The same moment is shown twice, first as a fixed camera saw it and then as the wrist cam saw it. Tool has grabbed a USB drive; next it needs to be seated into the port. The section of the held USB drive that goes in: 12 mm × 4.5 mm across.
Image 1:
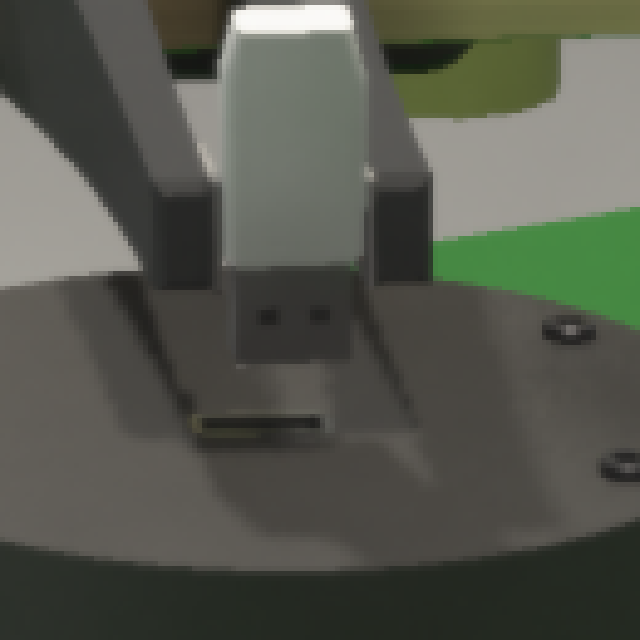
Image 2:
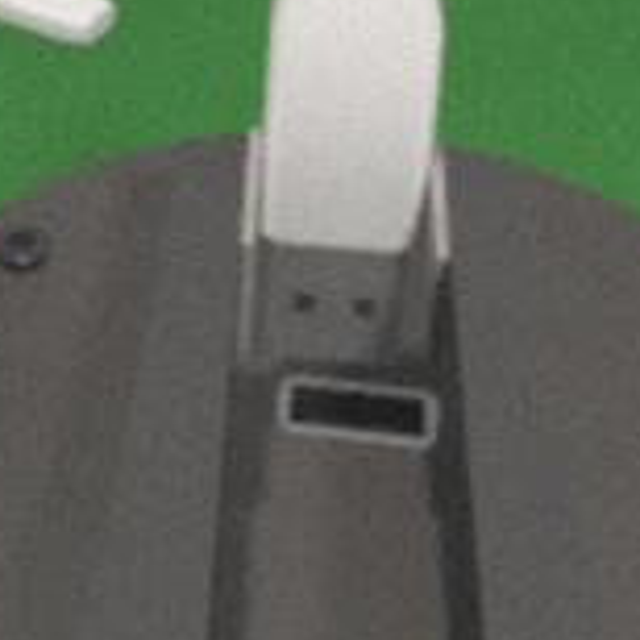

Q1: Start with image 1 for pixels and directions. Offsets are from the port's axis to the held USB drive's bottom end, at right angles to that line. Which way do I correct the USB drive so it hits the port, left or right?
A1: left

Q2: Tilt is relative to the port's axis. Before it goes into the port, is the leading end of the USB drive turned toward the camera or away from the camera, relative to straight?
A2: away

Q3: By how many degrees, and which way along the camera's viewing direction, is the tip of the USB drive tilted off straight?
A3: 11° away from the camera

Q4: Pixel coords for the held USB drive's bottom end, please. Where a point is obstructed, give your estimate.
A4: (290, 354)

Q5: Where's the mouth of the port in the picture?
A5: (261, 423)

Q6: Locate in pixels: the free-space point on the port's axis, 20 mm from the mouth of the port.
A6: (259, 236)

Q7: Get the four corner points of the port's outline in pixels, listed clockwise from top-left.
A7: (198, 416), (320, 415), (324, 431), (201, 432)

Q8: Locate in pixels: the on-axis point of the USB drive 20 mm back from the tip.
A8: (291, 180)

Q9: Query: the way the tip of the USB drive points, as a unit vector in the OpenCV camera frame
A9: [0.06, 0.93, 0.36]

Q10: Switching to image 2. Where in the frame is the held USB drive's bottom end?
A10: (328, 348)

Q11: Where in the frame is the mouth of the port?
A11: (357, 411)

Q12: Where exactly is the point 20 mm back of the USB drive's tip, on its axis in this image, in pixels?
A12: (346, 145)

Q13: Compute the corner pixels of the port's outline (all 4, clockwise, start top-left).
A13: (292, 383), (427, 399), (425, 439), (287, 422)

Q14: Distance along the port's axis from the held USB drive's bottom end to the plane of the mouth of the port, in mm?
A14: 7.3 mm

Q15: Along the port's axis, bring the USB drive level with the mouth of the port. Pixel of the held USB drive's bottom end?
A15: (324, 409)

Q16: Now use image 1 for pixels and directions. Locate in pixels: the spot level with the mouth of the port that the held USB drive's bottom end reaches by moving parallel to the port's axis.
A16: (291, 422)
